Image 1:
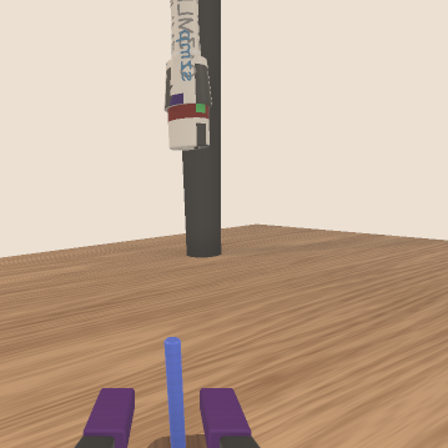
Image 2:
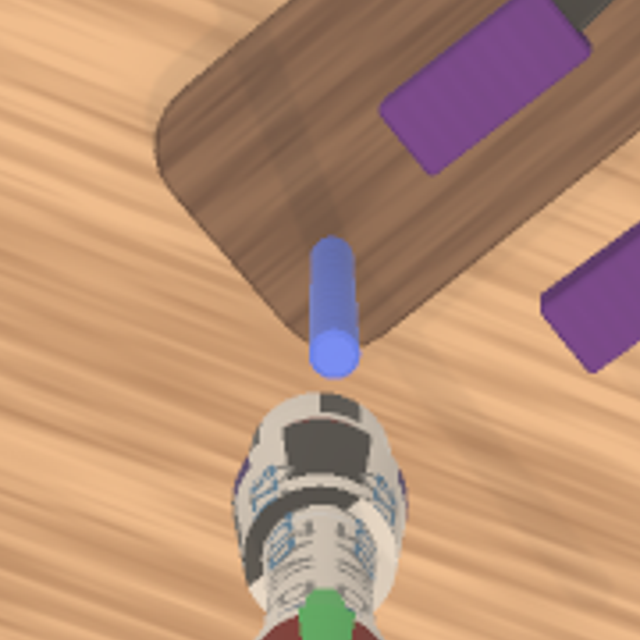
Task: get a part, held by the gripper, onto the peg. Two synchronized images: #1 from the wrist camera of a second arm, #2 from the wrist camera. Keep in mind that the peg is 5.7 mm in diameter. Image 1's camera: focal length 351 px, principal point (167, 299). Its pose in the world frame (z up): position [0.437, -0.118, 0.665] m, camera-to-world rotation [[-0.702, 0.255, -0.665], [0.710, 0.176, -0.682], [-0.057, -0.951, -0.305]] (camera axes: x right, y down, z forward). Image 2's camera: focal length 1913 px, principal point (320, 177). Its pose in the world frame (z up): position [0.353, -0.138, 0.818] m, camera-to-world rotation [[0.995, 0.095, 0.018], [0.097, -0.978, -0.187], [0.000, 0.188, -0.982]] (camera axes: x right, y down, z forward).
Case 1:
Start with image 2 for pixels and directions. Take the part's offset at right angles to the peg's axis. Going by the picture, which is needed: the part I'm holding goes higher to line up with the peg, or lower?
lower
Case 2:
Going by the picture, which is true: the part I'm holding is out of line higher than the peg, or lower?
higher
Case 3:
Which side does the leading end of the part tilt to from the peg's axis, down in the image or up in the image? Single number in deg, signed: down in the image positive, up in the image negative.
0
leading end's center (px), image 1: (189, 148)
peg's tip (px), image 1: (172, 339)
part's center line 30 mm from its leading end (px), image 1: (184, 19)
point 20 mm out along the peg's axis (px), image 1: (169, 282)
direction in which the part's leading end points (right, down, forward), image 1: [0.06, 0.95, 0.30]
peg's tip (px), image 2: (334, 355)
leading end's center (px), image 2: (319, 459)
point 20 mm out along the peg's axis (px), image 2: (336, 411)
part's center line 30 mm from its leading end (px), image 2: (319, 617)
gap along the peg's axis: 60 mm
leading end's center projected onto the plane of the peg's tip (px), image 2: (319, 278)
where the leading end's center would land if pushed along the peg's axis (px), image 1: (196, 343)
